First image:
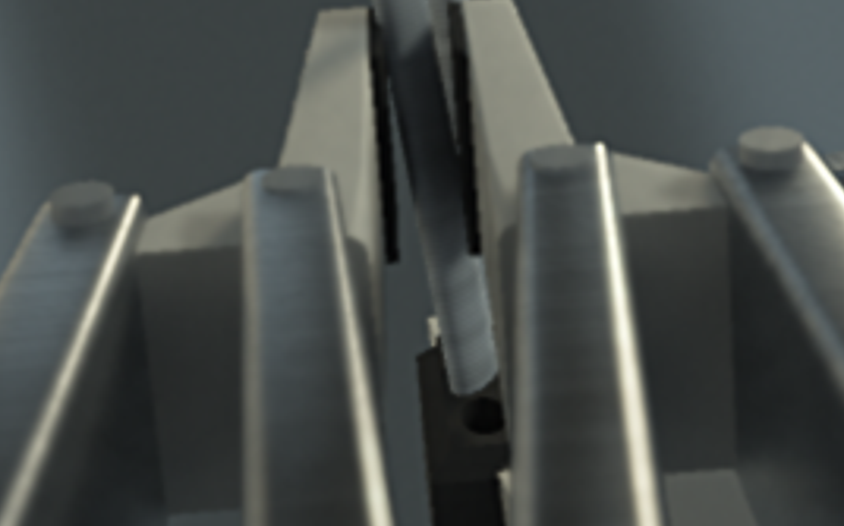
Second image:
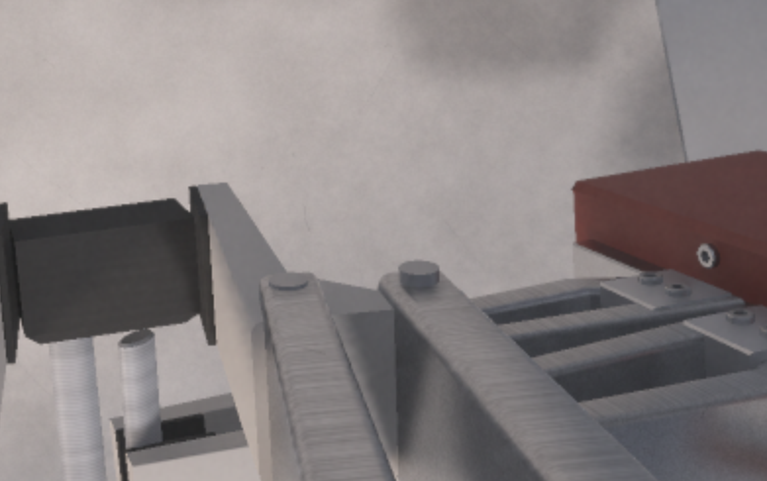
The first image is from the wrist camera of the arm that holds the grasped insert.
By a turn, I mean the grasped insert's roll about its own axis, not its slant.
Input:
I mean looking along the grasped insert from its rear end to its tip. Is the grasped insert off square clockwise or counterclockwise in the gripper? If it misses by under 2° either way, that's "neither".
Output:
Clockwise
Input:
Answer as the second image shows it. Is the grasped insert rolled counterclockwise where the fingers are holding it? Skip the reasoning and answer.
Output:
Yes
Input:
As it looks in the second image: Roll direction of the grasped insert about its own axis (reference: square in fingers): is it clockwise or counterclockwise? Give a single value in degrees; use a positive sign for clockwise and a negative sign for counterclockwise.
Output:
-29.9
